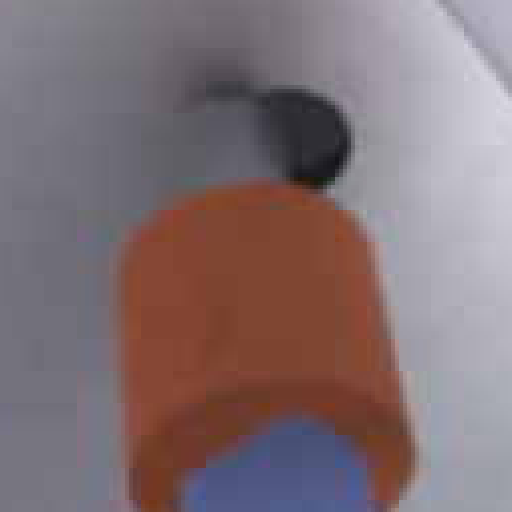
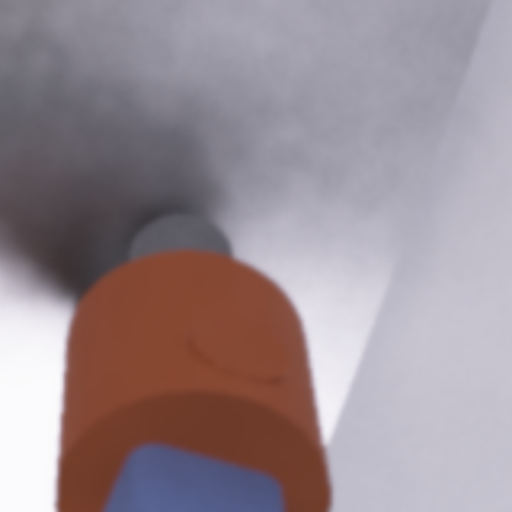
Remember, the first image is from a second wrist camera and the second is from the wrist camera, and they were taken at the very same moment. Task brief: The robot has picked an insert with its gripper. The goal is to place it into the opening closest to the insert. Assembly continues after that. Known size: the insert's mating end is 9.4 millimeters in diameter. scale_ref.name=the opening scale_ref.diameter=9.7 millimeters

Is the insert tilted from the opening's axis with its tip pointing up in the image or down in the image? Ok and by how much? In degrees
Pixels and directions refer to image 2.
Up, 16.8 deg
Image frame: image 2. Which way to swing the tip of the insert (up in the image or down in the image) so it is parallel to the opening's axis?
Down
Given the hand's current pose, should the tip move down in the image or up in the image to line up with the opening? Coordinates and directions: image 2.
Down
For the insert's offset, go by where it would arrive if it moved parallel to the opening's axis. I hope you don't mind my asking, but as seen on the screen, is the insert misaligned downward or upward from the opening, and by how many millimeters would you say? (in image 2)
Upward, 5.0 mm
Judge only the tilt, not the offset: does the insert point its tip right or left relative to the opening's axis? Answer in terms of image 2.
Right
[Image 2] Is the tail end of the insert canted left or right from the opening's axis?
Left
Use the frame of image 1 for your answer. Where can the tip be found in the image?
(224, 140)
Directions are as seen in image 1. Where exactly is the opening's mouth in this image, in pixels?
(291, 143)
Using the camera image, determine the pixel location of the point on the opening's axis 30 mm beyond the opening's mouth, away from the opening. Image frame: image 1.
(278, 325)
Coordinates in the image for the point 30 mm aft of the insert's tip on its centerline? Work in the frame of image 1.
(265, 423)
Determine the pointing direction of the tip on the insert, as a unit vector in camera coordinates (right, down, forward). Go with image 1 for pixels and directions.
[-0.04, -0.71, 0.70]
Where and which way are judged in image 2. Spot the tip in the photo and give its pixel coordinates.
(181, 257)
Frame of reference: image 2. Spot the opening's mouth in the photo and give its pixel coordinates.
(199, 305)
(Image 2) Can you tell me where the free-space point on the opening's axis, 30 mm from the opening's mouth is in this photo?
(285, 412)
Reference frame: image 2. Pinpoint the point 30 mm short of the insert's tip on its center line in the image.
(190, 464)
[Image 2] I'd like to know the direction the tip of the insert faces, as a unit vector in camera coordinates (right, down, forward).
[0.04, -0.63, 0.78]
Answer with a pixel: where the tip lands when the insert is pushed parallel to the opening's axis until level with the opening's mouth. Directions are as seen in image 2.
(177, 253)
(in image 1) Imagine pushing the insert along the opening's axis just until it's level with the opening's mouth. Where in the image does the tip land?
(225, 132)
